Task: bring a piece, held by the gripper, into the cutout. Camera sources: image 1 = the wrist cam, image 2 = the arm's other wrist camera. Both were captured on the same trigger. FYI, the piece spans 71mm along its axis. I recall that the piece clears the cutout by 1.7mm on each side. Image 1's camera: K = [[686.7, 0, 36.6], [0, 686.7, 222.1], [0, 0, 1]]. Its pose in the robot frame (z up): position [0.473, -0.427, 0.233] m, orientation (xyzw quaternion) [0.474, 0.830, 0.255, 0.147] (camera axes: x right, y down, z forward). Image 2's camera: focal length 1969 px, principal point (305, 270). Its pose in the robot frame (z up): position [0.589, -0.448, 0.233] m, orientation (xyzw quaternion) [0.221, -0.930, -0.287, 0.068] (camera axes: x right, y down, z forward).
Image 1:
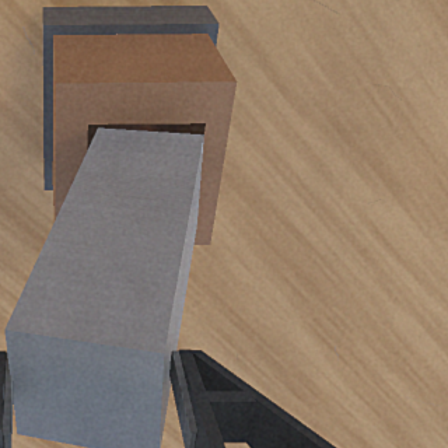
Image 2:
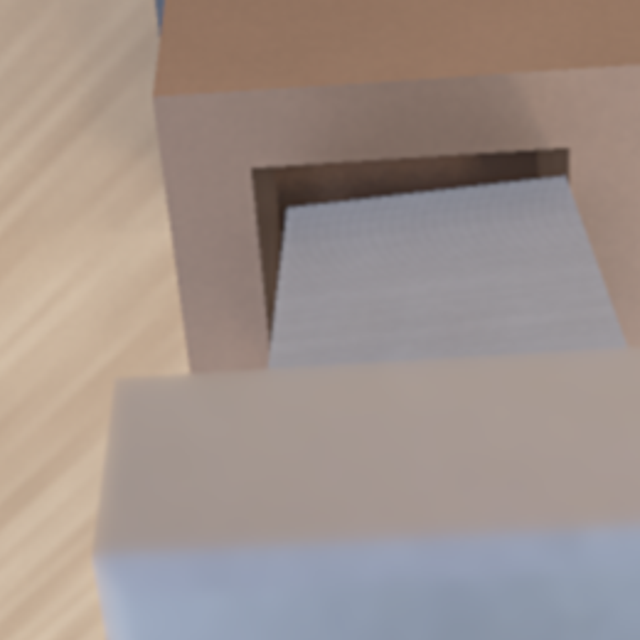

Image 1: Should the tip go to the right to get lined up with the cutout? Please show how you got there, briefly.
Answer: Tip at (148, 177), cutout at (142, 174)
Gap along the axis ≈ 4.4 mm
Pushed straight in, it lands at (146, 168)
Its miss has a component of 5.4 px to the right
Scale that way ≈ 4.1 px/mm
Offset = 5.4 / 4.1 = 1.3 mm
Answer: no
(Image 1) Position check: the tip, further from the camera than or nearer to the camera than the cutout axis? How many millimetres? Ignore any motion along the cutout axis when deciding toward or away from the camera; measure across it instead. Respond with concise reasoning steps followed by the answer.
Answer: Image 1: tip at (148, 177), cutout at (142, 174)
Image 2: tip at (440, 322), cutout at (416, 288)
Let g be the gap along the axis, d the offset away from image 1's camera, and s the offset to the right in image 1
s ≈ 1.3 mm
In image 1 it looks 0.9 mm out along the axis: 0.52 g + 0.85 d - 0.01 s = 0.9
In image 2 it looks 1.9 mm across the axis (right is positive): -0.96 d + 0.27 s = 1.9
Solving: g = 4.4 mm, d = -1.6 mm
Answer: nearer, 1.6 mm
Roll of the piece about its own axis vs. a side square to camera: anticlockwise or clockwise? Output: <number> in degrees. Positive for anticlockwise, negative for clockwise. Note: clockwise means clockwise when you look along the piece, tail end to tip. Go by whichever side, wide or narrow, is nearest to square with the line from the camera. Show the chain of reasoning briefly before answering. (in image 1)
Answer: Across its tip, its midline runs from (98, 173) to (200, 181)
Square to the camera, that would run from (99, 163) to (198, 191)
So it's rolled about 13° anticlockwise
Answer: 13
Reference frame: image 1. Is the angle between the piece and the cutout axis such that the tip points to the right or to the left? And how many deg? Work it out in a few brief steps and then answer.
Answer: Tip at (148, 177)
50 mm back along its center line: (109, 312)
If it were straight, that would be at (185, 317)
The difference has a component of 72.6 px to the left
At about 5.53 px/mm, that's 72.6 / 5.53 = 13.1 mm
Its tail end leans asin(13.1 / 50) = 15° that way, so its tip points to the right
Answer: right, 15°
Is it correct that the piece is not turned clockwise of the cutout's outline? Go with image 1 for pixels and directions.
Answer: Yes
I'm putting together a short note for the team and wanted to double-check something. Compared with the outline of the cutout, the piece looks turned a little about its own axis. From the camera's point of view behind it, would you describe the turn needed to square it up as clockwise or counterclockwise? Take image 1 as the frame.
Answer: Clockwise
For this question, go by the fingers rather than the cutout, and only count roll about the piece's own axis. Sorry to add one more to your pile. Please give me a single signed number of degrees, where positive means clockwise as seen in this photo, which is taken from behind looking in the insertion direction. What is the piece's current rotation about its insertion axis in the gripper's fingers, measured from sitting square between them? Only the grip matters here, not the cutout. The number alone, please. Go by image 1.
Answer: -3
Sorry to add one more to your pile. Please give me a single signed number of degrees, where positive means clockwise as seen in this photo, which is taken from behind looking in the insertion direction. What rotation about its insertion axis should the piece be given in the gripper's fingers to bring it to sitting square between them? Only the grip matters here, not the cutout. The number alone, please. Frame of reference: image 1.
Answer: 3
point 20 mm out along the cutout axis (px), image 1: (153, 220)
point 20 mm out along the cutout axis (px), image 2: (427, 426)
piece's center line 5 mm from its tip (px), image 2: (442, 342)
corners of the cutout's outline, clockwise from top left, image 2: (250, 167), (569, 147), (569, 399), (277, 416)
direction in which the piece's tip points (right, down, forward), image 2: [0.03, -0.32, 0.95]
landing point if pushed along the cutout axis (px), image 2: (438, 294)
